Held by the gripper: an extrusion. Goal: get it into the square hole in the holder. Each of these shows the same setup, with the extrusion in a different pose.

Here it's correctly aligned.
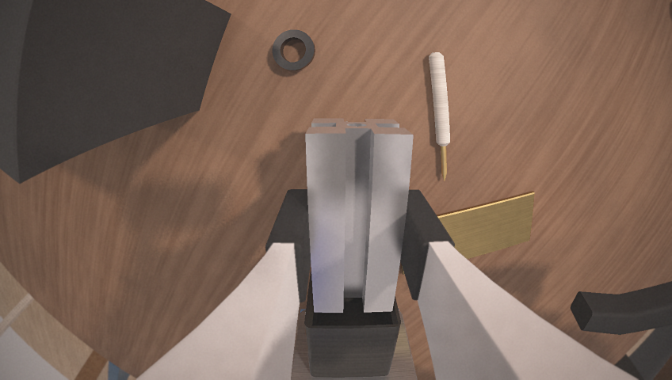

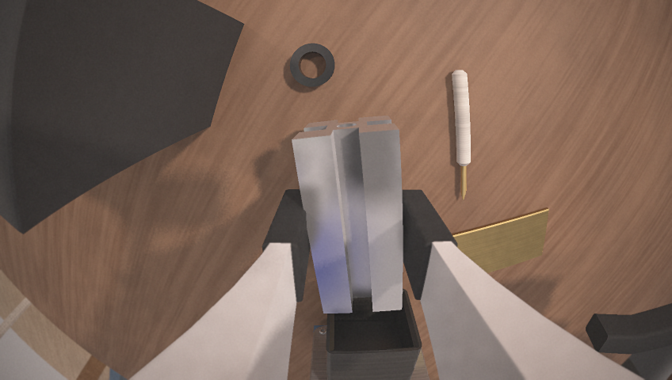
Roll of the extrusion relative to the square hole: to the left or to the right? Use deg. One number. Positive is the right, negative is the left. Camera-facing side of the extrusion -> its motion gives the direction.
-4.0

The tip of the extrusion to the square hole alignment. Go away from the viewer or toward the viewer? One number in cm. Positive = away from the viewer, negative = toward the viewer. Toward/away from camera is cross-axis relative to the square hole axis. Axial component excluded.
-0.63

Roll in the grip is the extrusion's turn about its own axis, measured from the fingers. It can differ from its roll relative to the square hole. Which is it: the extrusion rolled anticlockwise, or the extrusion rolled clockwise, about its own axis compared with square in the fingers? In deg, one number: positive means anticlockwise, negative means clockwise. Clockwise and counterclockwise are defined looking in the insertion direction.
-4.0

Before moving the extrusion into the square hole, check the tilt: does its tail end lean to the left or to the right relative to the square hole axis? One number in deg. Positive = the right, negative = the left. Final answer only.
-6.6

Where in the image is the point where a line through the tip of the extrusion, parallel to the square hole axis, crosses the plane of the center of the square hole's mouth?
[361, 307]

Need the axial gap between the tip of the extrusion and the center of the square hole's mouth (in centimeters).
1.23 cm

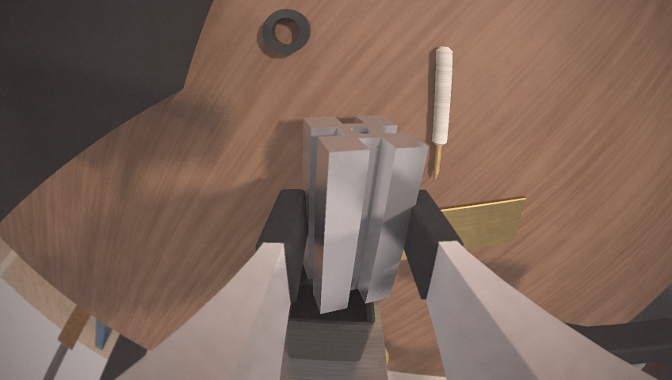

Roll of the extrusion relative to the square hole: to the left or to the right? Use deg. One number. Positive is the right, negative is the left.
+18.6

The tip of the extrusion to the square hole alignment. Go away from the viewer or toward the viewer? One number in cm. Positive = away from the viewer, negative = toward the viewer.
-0.18

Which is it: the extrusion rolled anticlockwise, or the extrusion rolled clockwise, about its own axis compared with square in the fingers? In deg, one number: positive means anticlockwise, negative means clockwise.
+18.3

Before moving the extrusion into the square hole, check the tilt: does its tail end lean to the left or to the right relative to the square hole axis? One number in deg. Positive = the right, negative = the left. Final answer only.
-1.1

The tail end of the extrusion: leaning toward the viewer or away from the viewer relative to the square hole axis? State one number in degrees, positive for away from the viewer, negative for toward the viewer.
+1.4

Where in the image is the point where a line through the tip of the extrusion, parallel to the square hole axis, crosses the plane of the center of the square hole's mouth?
[342, 286]

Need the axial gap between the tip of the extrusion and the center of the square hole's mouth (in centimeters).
0.48 cm

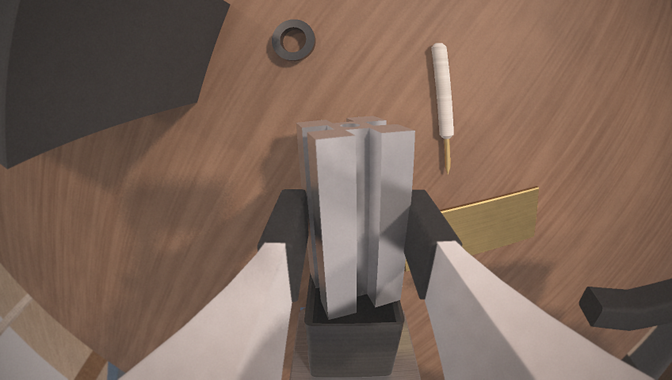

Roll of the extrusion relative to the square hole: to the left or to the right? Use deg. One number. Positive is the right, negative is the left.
+17.5

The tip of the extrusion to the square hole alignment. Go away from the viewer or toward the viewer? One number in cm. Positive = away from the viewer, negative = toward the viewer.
-0.30

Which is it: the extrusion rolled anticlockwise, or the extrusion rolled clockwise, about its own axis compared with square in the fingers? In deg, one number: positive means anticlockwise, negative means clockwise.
+17.5

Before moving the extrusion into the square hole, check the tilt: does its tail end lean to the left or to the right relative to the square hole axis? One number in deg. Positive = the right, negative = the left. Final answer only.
-2.0

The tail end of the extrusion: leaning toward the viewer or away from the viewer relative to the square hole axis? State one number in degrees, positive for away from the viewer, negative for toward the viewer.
-1.2

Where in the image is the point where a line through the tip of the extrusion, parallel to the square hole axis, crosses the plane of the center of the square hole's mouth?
[352, 287]

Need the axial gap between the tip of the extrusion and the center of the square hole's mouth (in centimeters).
0.09 cm

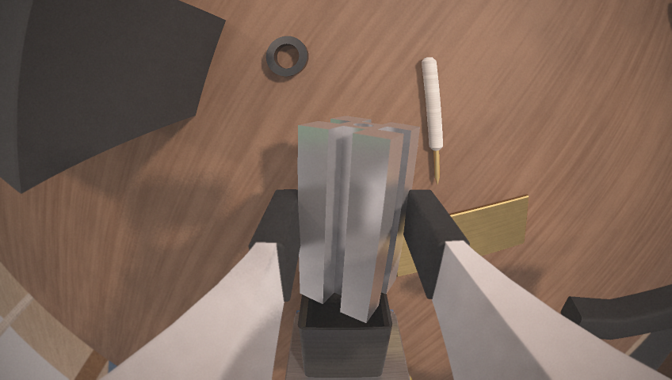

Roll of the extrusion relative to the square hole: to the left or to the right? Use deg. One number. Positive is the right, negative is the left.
-30.7

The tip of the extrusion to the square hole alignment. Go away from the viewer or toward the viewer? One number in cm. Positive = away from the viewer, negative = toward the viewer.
+0.11

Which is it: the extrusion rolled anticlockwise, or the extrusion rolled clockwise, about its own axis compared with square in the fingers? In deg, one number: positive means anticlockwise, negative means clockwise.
-30.7

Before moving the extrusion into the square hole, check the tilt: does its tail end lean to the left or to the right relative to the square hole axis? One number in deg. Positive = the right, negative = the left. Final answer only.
+2.6

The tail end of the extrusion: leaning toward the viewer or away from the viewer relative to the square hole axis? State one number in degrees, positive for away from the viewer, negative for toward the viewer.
+0.1

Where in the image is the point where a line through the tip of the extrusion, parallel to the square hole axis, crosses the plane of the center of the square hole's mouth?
[349, 299]

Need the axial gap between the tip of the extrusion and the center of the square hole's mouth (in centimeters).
0.75 cm

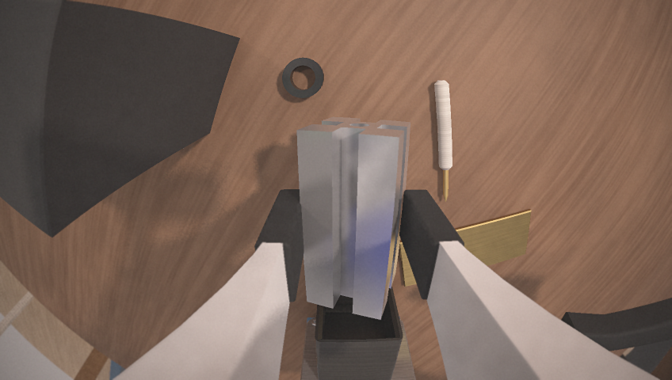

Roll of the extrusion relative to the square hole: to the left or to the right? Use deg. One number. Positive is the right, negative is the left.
-19.9

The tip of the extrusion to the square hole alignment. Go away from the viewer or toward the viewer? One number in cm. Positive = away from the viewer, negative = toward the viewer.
+0.31

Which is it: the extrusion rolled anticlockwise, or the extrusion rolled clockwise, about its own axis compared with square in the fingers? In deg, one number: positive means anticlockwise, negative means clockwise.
-19.9

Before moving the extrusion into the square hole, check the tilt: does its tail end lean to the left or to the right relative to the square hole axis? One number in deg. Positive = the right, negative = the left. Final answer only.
-0.3

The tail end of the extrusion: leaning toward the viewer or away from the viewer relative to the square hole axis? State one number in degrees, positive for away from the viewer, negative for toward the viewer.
+0.9

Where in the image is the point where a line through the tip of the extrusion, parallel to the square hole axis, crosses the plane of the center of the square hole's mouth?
[352, 314]

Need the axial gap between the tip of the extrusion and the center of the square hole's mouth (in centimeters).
1.76 cm

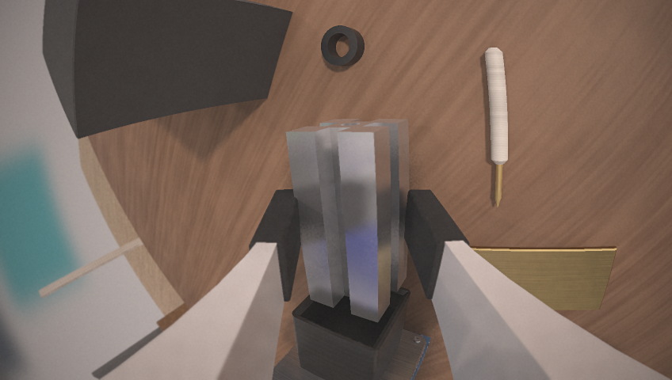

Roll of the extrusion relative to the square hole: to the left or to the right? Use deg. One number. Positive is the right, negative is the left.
-0.9

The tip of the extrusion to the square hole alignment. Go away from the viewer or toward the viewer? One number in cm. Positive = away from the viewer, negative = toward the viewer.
-0.54

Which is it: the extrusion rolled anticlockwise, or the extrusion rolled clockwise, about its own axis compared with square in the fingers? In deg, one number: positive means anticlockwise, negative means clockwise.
-31.2

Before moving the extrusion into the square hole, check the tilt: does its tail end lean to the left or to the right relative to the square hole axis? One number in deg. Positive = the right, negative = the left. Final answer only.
-4.8

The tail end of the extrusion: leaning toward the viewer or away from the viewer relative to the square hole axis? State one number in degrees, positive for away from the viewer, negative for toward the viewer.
+1.8

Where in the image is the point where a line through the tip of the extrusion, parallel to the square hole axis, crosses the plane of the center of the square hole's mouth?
[359, 294]

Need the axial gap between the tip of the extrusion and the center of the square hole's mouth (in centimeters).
0.36 cm

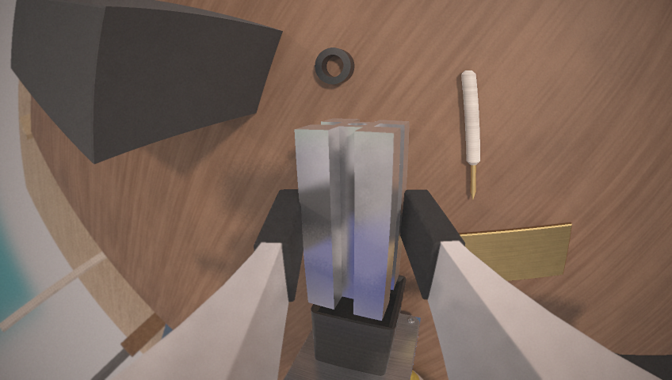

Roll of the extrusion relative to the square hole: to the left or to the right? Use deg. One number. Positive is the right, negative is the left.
-3.4

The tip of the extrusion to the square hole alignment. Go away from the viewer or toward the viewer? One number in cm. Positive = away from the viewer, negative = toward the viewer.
+0.99

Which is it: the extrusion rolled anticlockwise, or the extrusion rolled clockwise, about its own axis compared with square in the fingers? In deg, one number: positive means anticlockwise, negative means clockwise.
-21.9

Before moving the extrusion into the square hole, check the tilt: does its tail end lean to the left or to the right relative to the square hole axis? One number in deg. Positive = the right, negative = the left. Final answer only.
-1.5

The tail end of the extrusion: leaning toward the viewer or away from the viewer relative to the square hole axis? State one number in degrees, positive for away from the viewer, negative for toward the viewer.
+1.8

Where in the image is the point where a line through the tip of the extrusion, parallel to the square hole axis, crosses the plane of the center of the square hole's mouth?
[355, 308]

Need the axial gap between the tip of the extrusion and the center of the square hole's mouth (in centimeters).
1.17 cm
